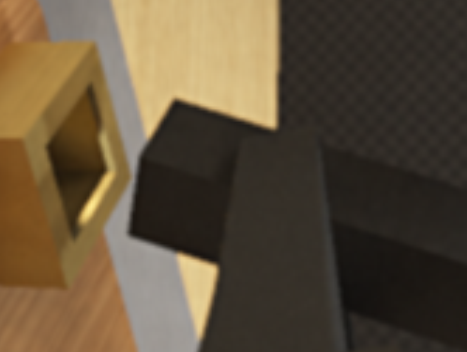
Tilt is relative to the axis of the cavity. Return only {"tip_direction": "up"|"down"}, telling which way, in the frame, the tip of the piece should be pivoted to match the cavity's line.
{"tip_direction": "down"}
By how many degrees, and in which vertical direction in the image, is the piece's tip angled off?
17° up
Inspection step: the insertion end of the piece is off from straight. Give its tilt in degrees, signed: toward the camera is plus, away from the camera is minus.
12°
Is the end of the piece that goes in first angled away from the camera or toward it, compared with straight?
toward
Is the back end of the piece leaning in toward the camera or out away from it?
away
